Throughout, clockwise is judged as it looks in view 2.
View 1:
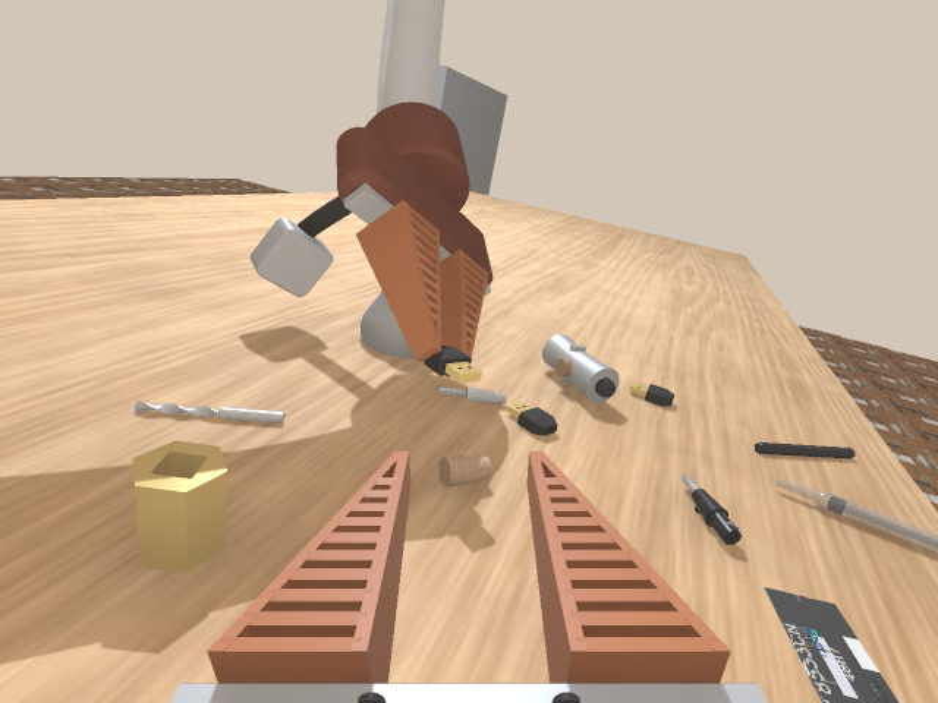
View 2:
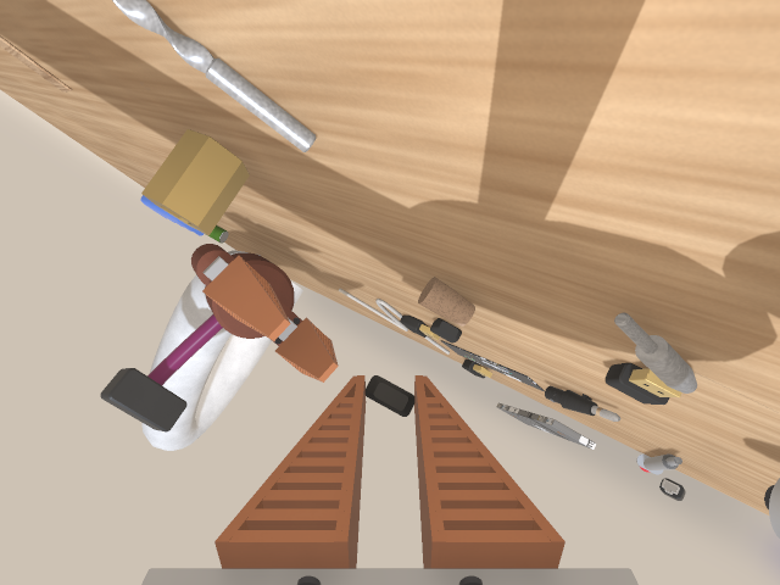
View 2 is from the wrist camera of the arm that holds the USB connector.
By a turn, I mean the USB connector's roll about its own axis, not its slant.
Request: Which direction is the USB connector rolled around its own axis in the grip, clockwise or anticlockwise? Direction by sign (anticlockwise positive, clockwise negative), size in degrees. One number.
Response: -28

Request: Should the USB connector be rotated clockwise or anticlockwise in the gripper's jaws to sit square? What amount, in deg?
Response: 28 deg anticlockwise
